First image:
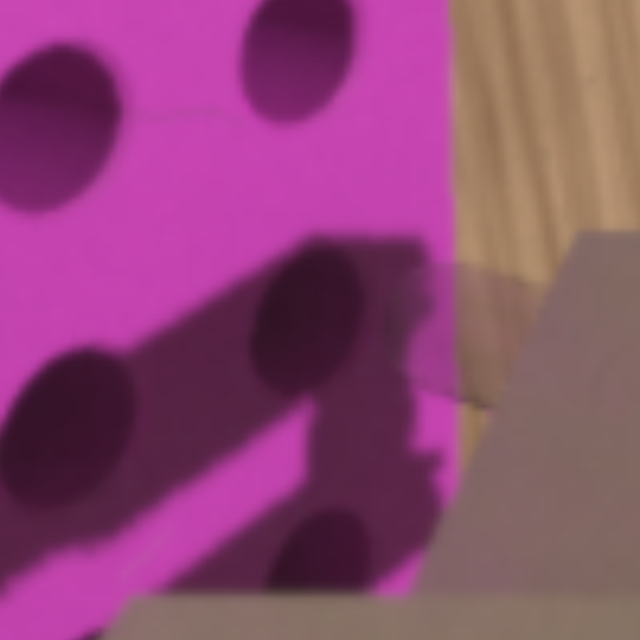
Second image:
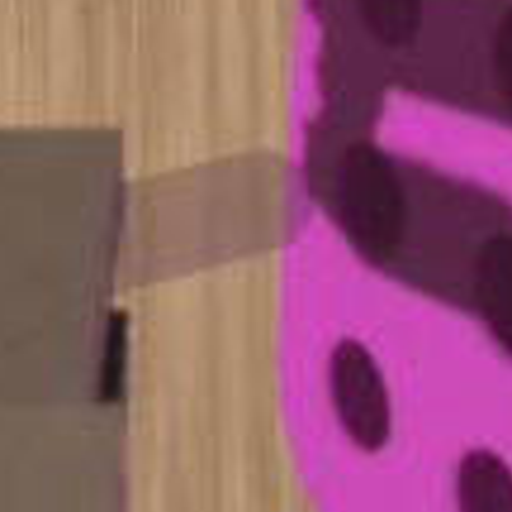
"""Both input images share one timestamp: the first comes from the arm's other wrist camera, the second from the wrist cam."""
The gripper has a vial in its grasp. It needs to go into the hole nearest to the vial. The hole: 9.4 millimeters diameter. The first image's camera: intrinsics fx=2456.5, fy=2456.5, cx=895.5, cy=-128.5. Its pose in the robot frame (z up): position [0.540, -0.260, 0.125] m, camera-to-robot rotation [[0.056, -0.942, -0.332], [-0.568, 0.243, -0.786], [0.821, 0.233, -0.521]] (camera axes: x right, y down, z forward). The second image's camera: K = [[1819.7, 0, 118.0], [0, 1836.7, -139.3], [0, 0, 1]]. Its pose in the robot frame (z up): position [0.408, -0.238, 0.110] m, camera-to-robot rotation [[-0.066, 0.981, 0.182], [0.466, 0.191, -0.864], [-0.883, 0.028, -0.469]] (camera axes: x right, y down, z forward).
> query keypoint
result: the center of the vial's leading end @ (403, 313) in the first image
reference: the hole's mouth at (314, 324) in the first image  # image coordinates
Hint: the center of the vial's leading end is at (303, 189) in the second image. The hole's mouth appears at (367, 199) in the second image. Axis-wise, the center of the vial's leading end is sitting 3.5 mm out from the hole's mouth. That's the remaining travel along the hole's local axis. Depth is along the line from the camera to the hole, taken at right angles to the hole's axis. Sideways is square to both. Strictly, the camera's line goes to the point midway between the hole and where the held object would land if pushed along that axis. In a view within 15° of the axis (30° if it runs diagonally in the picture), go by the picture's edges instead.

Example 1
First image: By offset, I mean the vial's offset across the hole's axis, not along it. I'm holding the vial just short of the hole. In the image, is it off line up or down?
up
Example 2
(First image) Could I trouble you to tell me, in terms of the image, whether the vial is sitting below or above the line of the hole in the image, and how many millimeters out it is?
Above, 2 mm
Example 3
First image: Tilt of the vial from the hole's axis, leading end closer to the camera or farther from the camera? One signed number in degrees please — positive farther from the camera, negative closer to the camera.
2
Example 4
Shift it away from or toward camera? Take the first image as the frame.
Toward
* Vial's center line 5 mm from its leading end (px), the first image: (461, 330)
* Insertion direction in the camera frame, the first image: [-0.83, -0.16, 0.54]
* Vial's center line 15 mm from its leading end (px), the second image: (145, 231)
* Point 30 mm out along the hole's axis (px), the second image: (36, 274)
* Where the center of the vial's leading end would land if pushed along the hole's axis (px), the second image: (339, 181)
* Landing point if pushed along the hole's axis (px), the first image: (363, 299)
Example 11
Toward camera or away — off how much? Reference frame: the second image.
4 mm away from the camera.
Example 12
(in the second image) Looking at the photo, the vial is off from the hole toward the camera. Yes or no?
No
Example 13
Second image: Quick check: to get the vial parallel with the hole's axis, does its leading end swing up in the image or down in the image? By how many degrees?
Down, 2°
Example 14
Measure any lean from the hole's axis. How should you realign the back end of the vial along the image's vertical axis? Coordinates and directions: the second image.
Tilt it up
